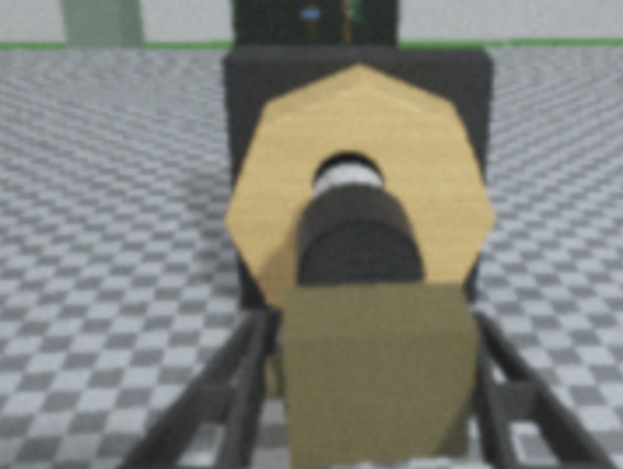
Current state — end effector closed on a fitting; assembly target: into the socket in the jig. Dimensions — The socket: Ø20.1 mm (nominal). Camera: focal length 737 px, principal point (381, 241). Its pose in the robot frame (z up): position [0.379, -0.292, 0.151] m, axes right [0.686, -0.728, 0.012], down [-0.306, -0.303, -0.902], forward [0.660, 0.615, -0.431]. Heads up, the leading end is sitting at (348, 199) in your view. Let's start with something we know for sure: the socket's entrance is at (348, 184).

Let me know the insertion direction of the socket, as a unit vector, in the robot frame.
[0.70, 0.72, 0.00]
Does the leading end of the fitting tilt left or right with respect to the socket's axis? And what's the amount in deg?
left, 3.1°
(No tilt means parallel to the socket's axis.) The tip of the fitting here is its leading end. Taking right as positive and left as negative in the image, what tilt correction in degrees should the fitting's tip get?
3.1°
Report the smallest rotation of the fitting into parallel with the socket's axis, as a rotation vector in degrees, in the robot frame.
[0, 0, -3]
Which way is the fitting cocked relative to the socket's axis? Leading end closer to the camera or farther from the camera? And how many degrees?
0.0°
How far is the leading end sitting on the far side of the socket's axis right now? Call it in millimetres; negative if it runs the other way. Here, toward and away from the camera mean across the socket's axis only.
-2.7
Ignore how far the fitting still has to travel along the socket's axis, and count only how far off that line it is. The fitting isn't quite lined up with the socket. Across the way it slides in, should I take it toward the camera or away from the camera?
away
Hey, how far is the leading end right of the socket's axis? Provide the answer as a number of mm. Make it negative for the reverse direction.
0.0
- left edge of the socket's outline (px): (313, 185)
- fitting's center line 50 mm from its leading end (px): (363, 291)
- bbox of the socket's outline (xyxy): [313, 151, 382, 216]
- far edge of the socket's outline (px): (348, 216)
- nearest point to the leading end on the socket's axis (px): (348, 208)
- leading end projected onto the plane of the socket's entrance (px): (348, 175)
